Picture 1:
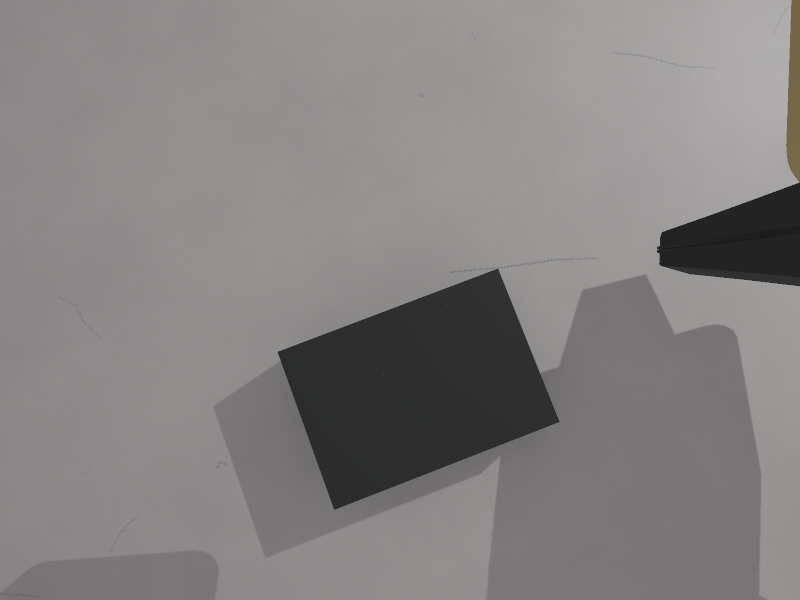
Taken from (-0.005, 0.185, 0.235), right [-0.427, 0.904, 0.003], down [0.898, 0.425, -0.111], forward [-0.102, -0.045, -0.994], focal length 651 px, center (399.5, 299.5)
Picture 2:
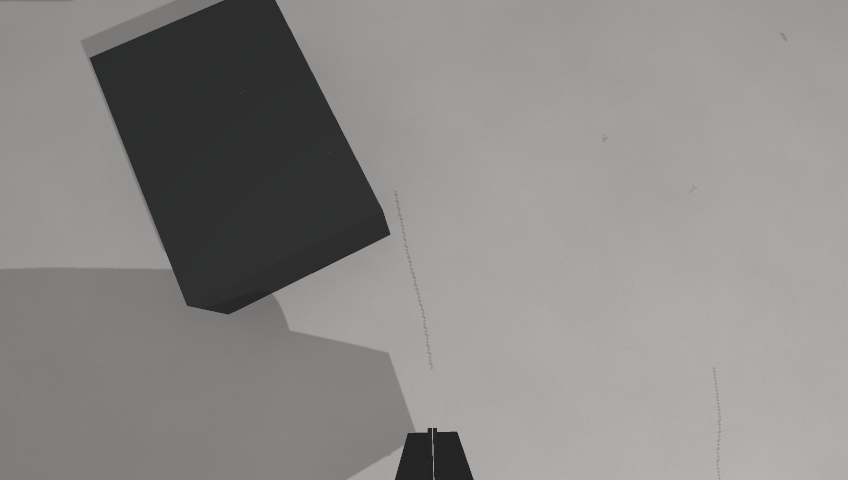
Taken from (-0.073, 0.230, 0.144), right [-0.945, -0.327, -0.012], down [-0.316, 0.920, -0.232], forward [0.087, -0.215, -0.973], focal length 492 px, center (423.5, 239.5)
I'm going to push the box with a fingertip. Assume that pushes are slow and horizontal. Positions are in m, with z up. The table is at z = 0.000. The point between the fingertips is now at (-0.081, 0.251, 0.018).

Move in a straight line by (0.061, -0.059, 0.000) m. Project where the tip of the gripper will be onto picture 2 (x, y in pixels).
(293, 161)

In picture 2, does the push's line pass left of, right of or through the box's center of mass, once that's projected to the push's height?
Right of it

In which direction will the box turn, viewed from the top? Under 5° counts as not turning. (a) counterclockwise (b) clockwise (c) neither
a
